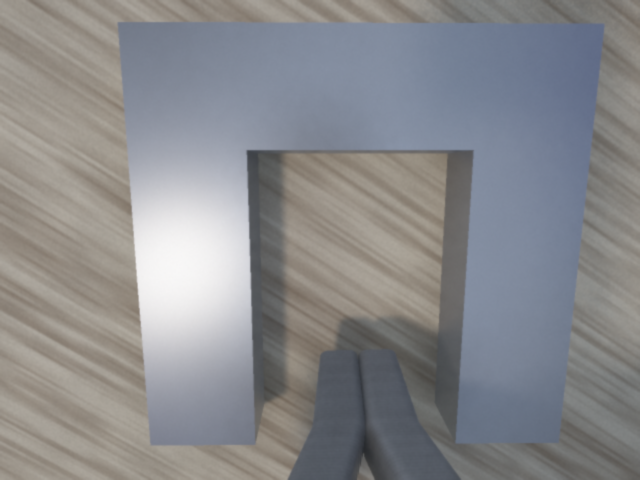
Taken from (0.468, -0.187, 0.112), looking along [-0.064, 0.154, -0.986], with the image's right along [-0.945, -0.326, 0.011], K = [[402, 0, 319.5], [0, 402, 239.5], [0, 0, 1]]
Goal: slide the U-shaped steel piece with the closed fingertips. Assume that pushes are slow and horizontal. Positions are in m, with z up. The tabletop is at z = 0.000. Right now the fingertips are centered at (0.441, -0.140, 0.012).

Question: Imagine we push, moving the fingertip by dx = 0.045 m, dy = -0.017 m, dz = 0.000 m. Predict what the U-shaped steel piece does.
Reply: It slides, and turns clockwise by about 20° (seen from above).
